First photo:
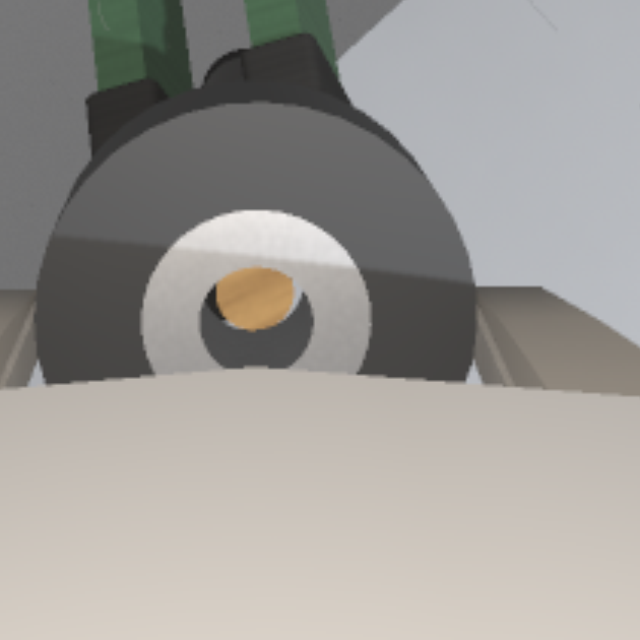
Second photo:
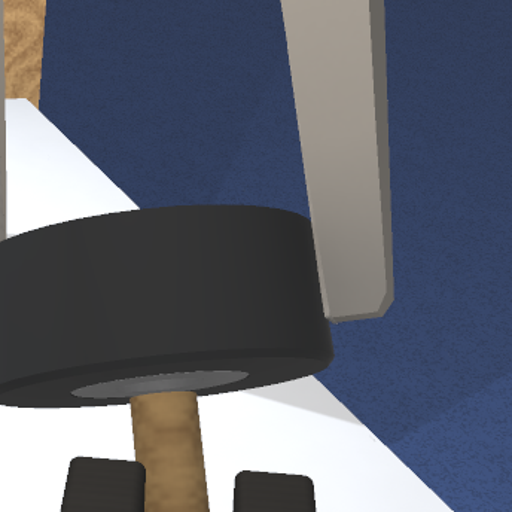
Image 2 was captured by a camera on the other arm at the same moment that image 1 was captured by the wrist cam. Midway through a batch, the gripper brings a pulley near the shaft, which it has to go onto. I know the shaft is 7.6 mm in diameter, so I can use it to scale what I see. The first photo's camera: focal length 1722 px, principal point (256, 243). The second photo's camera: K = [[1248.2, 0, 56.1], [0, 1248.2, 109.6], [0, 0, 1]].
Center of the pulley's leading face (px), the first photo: (252, 280)
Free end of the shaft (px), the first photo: (255, 293)
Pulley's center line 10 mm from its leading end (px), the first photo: (254, 306)
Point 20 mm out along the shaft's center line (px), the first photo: (257, 354)
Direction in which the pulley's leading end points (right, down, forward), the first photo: [-0.02, -0.22, 0.98]
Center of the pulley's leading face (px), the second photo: (159, 385)
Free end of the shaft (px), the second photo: (163, 396)
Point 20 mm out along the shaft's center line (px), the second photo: (145, 224)
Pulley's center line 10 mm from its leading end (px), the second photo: (149, 296)
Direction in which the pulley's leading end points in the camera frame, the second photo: [0.09, 0.94, -0.32]
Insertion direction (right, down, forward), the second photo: [0.08, 0.94, -0.33]
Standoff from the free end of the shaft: 1.1 mm
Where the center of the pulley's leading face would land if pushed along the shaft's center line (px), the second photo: (160, 394)
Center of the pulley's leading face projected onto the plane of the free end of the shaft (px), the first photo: (252, 277)
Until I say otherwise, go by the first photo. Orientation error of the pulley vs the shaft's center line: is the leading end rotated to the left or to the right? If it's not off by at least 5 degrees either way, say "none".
none
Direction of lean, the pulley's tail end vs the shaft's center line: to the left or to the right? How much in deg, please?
0.8 degrees right
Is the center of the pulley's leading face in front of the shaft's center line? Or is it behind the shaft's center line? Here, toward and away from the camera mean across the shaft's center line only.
In front
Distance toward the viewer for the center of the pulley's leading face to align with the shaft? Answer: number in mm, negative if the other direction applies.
-1.6
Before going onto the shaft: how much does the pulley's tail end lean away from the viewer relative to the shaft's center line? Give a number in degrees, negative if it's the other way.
-0.9
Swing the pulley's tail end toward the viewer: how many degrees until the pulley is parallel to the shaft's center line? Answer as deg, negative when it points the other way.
-0.9
